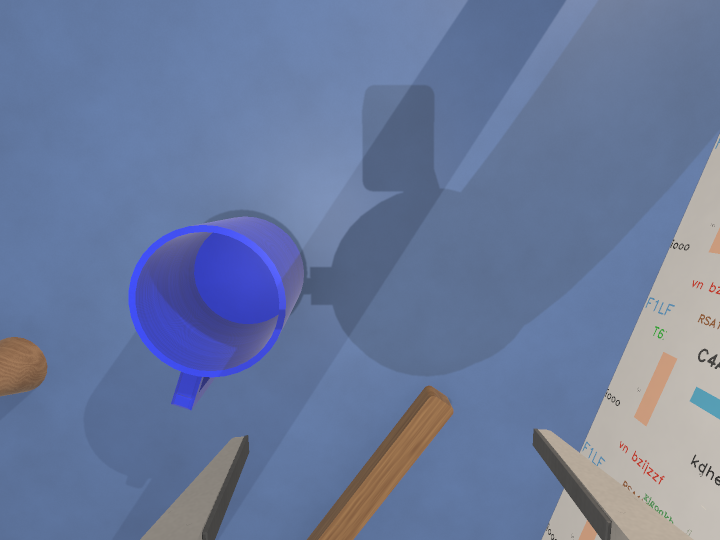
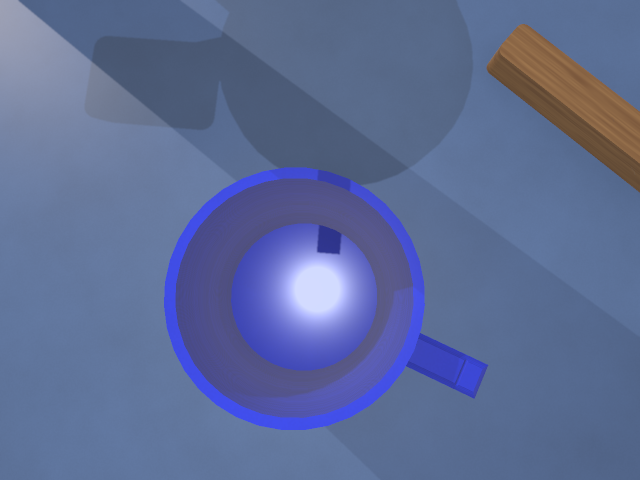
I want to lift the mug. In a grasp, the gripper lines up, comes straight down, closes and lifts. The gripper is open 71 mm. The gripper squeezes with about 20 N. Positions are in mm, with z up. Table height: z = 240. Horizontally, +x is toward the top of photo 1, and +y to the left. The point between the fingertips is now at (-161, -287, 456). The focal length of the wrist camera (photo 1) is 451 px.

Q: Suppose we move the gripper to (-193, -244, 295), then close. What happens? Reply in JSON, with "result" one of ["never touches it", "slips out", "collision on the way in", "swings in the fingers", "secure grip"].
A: {"result": "collision on the way in"}
